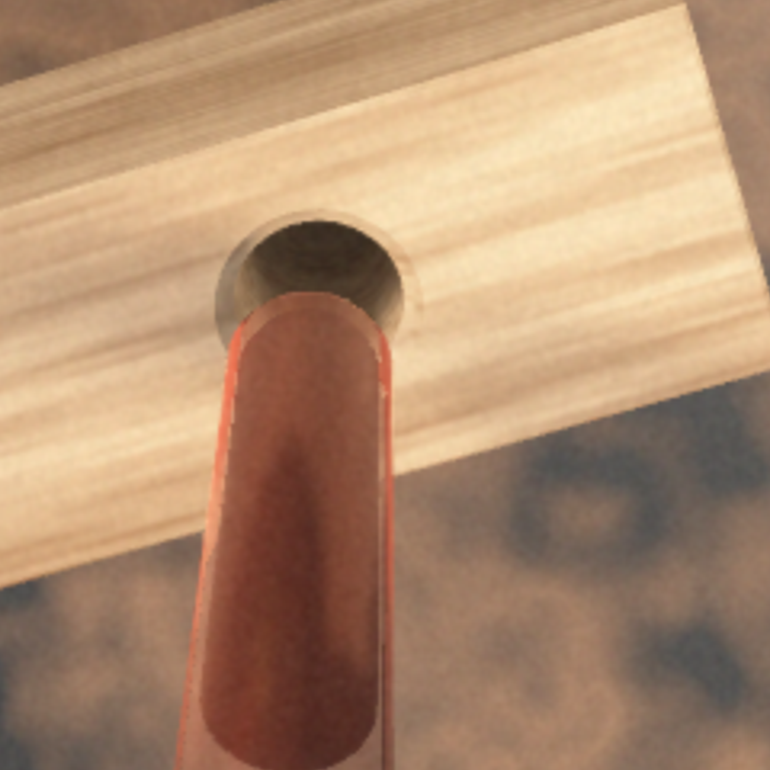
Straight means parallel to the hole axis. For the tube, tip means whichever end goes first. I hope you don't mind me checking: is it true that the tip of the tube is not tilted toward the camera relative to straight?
No
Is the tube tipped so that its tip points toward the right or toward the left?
Its tip points toward the right.
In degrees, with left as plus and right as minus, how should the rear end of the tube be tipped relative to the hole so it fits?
-1.8°
